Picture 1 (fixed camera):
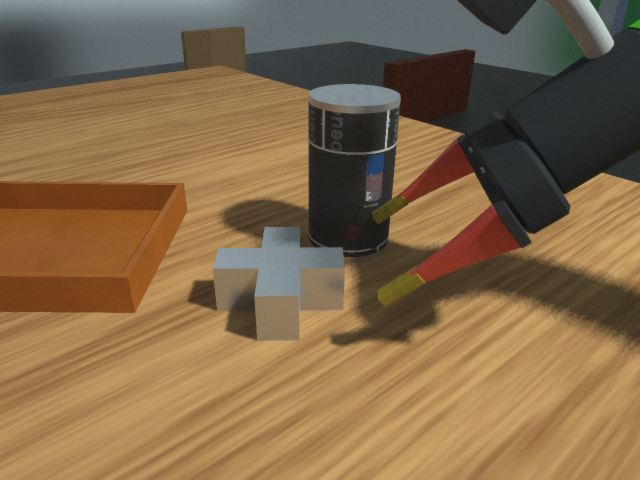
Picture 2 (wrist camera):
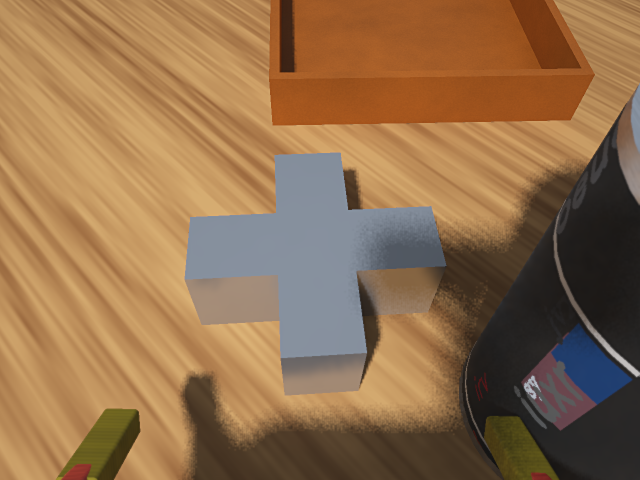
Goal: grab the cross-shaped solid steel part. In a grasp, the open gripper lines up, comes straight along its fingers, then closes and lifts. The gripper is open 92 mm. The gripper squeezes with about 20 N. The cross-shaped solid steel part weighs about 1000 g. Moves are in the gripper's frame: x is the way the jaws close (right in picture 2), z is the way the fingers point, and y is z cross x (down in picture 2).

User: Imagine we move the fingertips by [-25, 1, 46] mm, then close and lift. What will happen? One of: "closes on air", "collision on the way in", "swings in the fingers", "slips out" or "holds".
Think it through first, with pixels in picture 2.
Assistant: Open fingertips: [114, 344] and [374, 350]
Their height above the table: 9 mm
Way in: clear.
The fingers overlap it by 19 mm from their tips.
Width at the pads: 28 mm
Once gripped, the pads press on it about 5° from head-on.
Weight: about 1000 g
Center of mass: [314, 266]
That's more twist than the pads can resist.
Answer: swings in the fingers

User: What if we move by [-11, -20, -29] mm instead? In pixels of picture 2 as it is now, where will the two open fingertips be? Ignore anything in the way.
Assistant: [28, 418] and [483, 427]

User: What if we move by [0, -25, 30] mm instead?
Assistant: [167, 293] and [462, 299]

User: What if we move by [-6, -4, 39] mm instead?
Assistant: [161, 343] and [433, 348]
